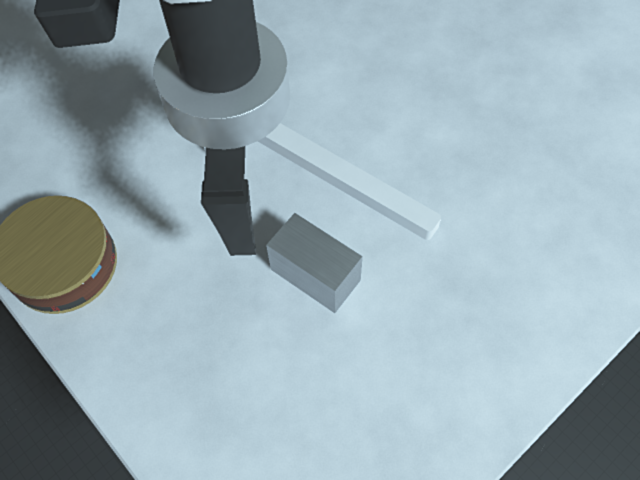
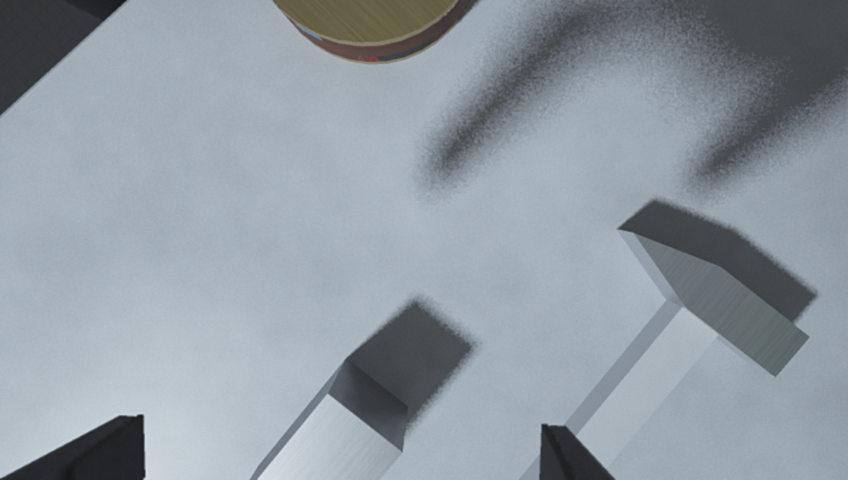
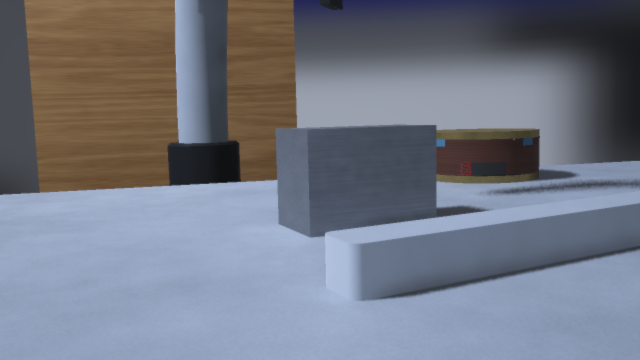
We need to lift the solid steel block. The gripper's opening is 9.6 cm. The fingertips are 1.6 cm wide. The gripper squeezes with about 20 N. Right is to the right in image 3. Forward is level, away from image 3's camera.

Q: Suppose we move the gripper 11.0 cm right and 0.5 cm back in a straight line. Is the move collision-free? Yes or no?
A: Yes
